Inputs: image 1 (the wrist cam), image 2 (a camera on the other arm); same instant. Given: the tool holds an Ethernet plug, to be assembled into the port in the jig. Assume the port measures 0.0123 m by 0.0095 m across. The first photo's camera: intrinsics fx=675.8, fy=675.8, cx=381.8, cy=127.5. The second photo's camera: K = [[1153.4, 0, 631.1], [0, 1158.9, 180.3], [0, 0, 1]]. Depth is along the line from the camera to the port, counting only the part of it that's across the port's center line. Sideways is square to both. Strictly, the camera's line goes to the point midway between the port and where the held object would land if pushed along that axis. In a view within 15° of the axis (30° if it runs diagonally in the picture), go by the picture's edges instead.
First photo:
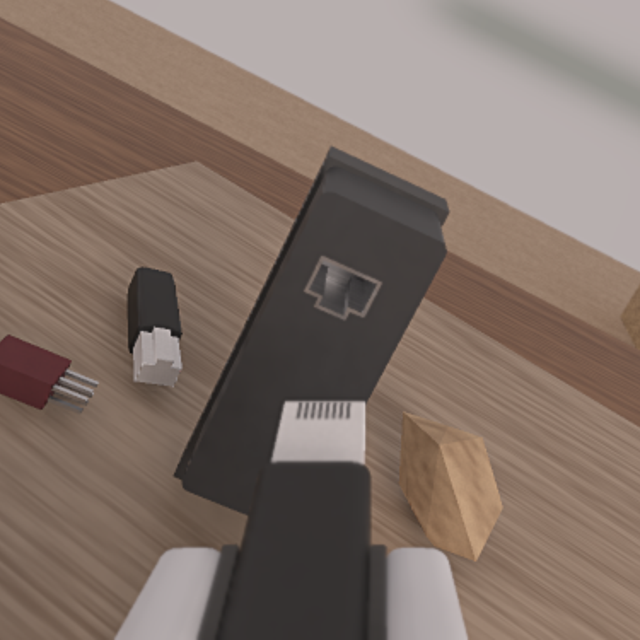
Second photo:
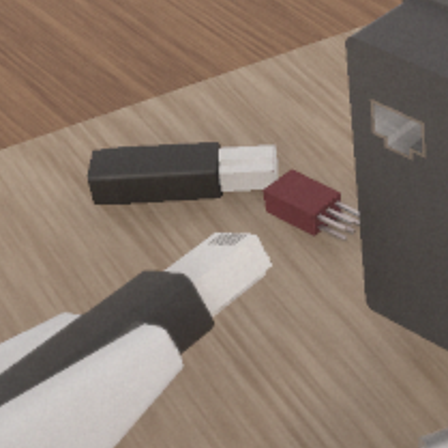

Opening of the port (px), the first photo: [343, 286]
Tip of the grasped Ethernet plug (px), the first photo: [325, 421]
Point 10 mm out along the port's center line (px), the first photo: [340, 309]
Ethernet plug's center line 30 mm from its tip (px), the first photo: [301, 607]
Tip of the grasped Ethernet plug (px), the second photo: [244, 247]
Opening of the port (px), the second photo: [398, 128]
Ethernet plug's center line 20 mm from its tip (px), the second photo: [157, 315]
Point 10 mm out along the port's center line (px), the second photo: [365, 152]
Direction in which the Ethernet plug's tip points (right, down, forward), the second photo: [0.50, -0.52, 0.69]
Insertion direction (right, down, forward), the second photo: [0.50, -0.51, 0.70]
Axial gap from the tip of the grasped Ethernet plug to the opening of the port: 43.0 mm
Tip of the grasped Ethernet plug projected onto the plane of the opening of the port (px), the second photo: [398, 131]
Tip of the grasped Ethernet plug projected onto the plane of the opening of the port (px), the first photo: [341, 290]
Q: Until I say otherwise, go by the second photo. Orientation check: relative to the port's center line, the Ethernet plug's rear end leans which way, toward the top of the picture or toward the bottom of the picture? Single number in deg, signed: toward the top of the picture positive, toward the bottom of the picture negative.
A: -1
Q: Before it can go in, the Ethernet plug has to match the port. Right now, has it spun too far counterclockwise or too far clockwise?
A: counterclockwise
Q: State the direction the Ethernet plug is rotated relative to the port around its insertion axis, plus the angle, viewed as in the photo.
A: counterclockwise, 26°
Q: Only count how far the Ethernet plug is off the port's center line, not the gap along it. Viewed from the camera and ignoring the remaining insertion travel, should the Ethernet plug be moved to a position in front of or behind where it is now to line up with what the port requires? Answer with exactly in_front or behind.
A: in_front
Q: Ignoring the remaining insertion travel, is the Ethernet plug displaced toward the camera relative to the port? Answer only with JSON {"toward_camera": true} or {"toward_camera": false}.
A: {"toward_camera": false}
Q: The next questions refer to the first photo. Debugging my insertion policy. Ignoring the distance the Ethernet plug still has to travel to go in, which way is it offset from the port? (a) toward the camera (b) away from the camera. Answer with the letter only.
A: b
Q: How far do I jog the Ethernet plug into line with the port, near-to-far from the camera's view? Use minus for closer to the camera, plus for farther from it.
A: -0.8 mm
